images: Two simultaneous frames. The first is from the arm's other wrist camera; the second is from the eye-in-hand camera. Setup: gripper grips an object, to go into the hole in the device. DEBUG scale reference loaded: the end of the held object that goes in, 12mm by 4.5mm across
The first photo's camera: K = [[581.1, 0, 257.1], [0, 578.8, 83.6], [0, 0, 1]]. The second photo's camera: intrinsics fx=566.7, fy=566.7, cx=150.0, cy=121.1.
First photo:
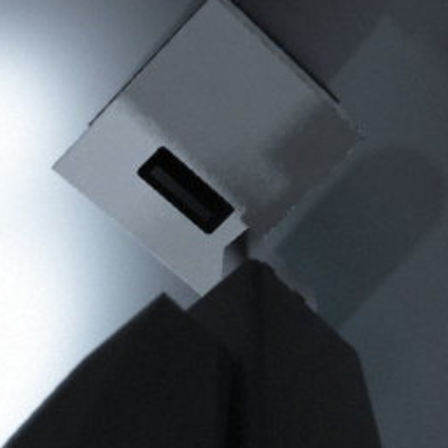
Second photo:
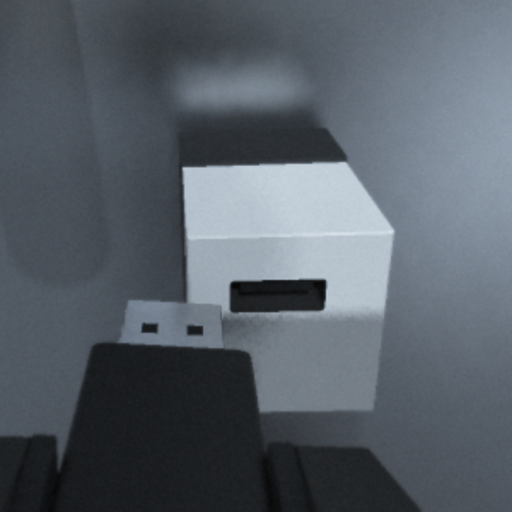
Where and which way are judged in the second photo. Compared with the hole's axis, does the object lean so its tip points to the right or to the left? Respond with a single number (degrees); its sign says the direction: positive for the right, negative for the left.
2

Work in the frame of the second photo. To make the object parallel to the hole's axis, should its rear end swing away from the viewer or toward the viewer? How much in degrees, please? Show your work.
If it were straight, the object would be seen about 40° from end-on
It's seen about 35° from end-on
Its rear end leans 40 - 35 = 5° toward the viewer, so its tip points away from the viewer
Final answer: away, 5°

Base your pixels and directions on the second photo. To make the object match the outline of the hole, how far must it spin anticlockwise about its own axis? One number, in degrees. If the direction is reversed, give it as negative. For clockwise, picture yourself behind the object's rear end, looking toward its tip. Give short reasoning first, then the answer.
Across its tip, its midline runs from (126, 314) to (220, 318)
Matched to the hole, that would run from (126, 316) to (220, 316)
So it's rolled about 3° clockwise
Final answer: 3

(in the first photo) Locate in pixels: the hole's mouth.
(185, 191)

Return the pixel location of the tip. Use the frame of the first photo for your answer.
(268, 268)

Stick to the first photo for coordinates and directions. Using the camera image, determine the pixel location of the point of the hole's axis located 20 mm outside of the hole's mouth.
(168, 269)

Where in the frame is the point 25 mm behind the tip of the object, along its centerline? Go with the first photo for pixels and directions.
(278, 439)

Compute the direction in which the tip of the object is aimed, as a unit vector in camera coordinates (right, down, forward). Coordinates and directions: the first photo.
[-0.01, -0.26, 0.96]

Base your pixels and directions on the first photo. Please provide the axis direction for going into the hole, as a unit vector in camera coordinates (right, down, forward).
[-0.04, -0.18, 0.98]

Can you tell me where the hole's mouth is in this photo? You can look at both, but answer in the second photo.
(277, 296)

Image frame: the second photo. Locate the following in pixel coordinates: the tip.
(173, 316)

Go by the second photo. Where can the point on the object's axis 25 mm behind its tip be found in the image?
(164, 492)

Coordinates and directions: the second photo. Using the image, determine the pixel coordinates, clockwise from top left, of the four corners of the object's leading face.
(126, 298), (221, 303), (219, 333), (126, 329)

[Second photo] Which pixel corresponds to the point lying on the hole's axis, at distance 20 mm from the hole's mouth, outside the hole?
(314, 425)

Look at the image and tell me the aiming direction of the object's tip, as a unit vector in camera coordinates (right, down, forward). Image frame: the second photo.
[0.07, -0.28, 0.96]

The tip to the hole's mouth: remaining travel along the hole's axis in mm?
2.9 mm

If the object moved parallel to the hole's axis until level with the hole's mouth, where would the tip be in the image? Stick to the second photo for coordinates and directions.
(173, 301)

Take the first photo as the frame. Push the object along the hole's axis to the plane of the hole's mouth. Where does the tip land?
(267, 257)
